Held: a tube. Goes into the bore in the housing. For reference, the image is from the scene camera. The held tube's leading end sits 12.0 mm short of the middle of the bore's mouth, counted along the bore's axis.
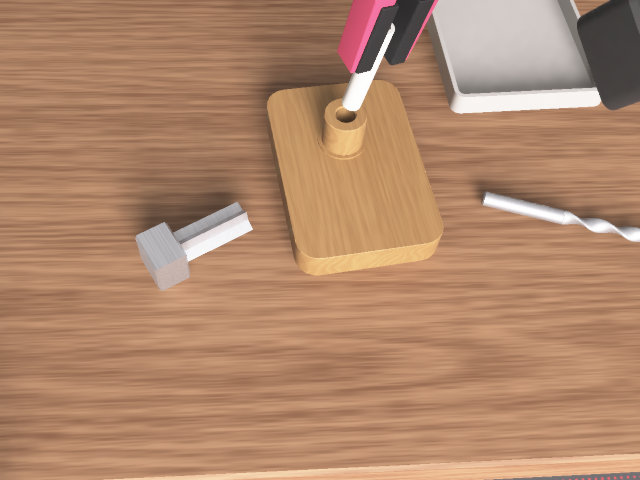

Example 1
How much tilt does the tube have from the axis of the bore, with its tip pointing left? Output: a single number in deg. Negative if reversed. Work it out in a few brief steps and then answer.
Tip at (351, 103)
20 mm back along its center line: (362, 76)
If it were straight, that would be at (355, 74)
The difference has a component of 7.6 px right
At about 2.12 px/mm, that's 7.6 / 2.12 = 3.6 mm
Its top leans asin(3.6 / 20) = 10° that way, so its tip points left
=> 10

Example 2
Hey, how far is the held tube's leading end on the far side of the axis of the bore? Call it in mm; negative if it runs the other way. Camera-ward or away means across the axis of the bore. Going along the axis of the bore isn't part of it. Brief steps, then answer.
Tip at (351, 103), bore at (345, 114)
Gap along the axis ≈ 12.0 mm
Pushed straight in, it lands at (348, 118)
Its miss has a component of 4.2 px to the near side
Scale that way ≈ 1.49 px/mm
Offset = 4.2 / 1.49 = 2.8 mm
=> -2.8
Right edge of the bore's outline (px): (355, 115)
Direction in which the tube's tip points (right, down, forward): [-0.24, 0.48, 0.85]
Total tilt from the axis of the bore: 10°
